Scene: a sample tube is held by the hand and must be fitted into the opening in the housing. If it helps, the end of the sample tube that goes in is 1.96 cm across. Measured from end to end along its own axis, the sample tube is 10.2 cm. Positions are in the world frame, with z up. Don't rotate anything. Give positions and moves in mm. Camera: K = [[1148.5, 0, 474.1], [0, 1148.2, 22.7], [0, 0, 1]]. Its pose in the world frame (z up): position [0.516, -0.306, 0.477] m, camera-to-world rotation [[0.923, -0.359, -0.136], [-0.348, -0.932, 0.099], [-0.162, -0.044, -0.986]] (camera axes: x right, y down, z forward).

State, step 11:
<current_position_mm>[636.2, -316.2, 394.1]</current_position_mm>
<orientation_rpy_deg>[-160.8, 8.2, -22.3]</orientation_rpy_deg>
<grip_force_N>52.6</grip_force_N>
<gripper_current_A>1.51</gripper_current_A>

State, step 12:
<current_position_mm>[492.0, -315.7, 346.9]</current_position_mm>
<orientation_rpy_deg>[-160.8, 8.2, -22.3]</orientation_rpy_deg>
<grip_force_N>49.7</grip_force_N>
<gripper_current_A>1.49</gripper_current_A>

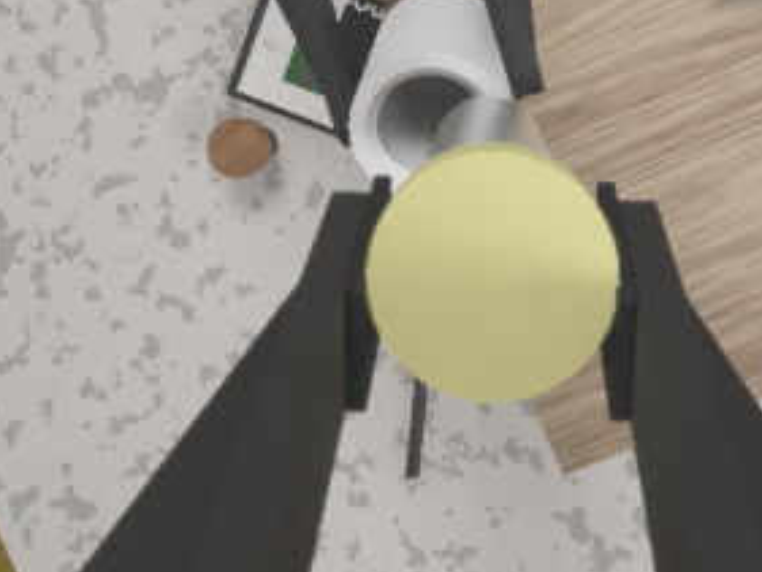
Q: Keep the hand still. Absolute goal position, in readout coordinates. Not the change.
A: [492.0, -315.7, 346.9]
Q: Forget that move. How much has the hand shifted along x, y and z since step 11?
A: [-144.2, 0.5, -47.2]
